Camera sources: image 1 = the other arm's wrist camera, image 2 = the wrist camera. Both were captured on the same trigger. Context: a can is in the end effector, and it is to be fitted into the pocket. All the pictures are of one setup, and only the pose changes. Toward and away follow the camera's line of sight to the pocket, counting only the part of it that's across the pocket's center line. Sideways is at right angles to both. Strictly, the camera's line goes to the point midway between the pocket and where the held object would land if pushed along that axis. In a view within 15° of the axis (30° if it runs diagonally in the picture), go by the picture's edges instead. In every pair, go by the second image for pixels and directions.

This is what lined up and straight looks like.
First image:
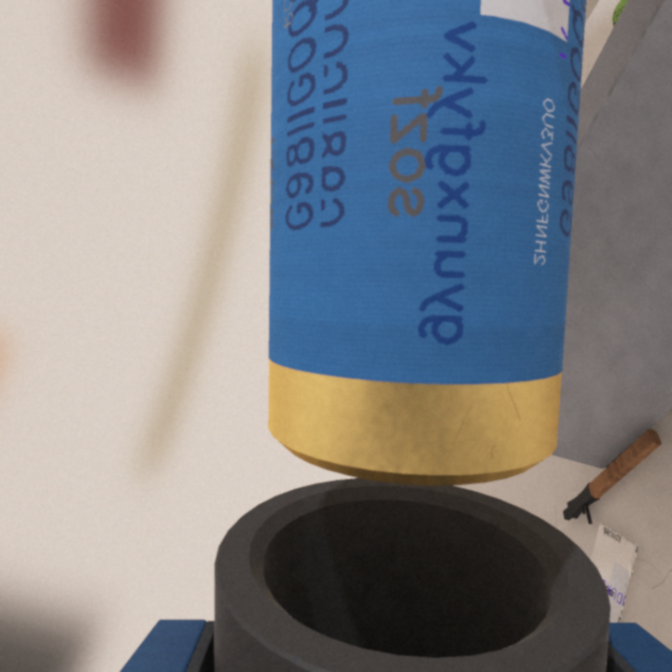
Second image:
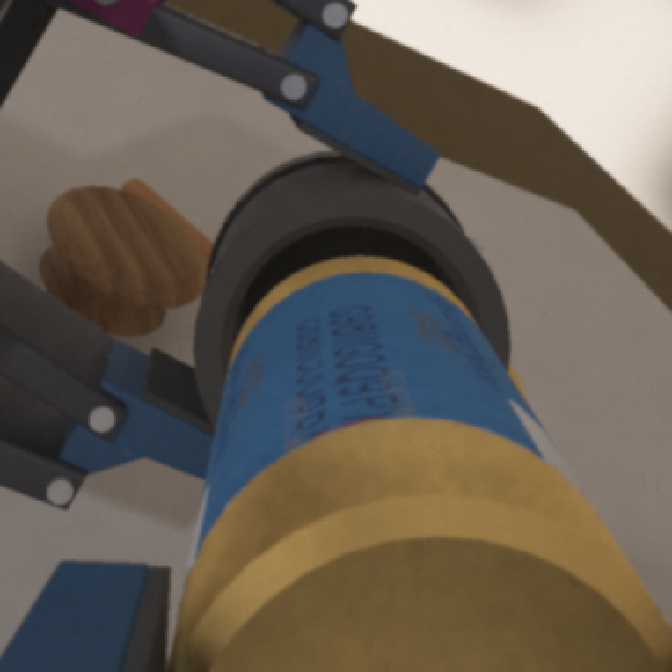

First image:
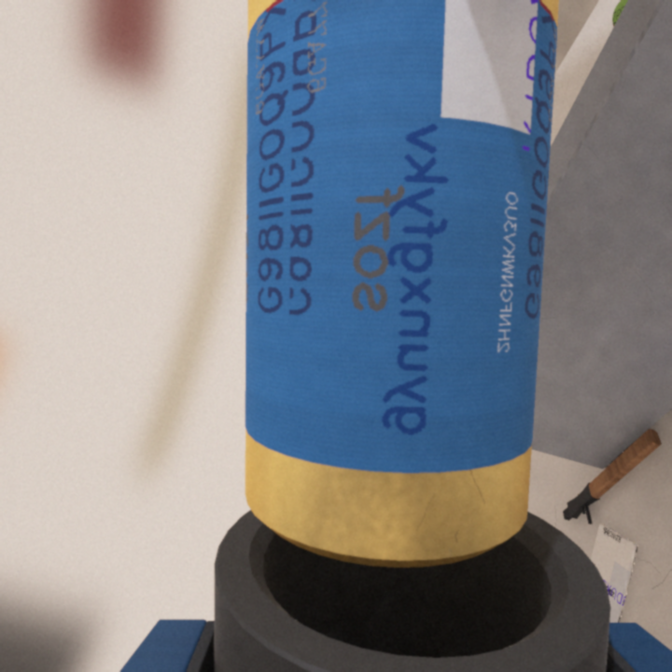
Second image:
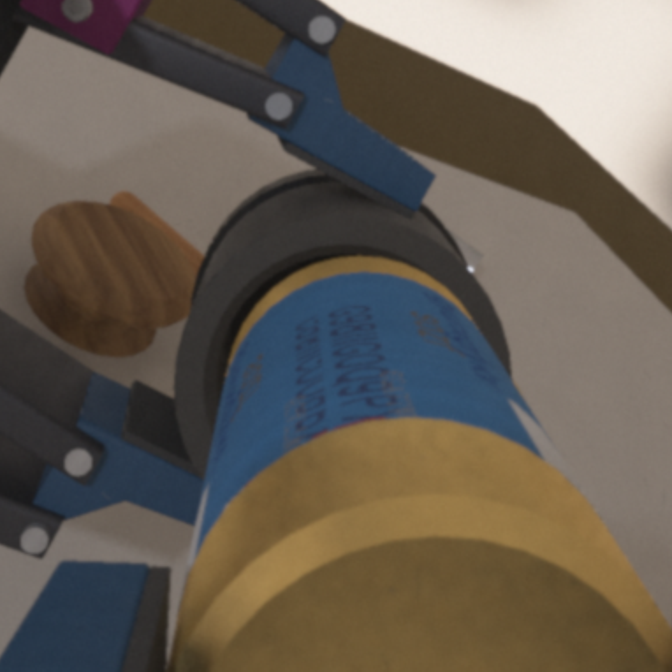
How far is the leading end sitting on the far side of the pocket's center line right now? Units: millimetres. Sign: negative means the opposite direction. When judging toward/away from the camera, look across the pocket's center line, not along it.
-2

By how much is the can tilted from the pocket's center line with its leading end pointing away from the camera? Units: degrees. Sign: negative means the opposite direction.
0

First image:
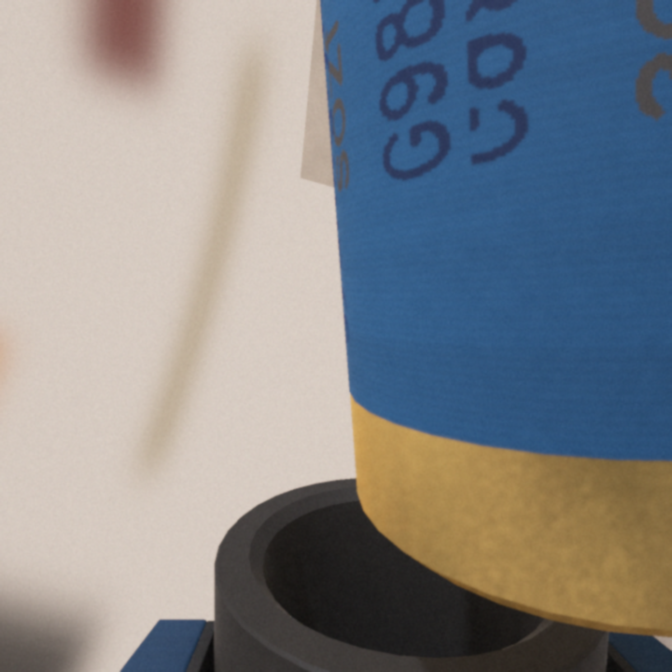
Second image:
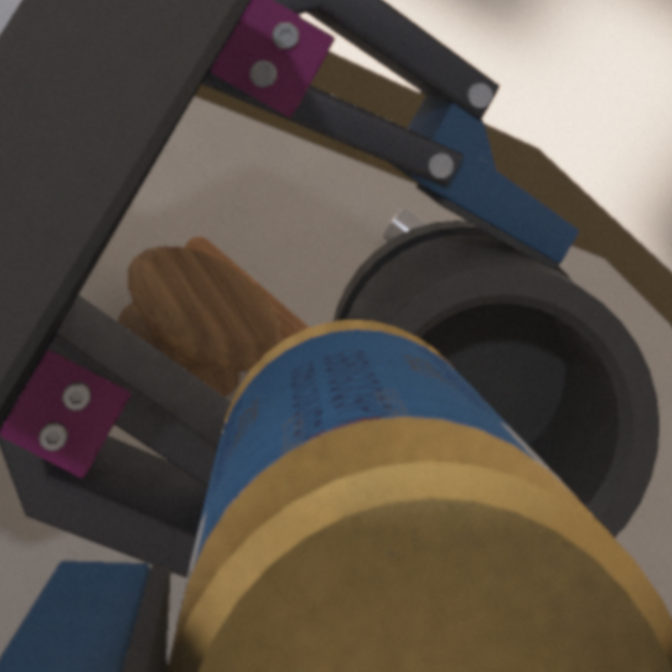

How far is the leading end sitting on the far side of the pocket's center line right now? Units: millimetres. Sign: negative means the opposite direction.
-13

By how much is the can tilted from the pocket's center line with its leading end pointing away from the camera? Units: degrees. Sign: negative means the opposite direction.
6
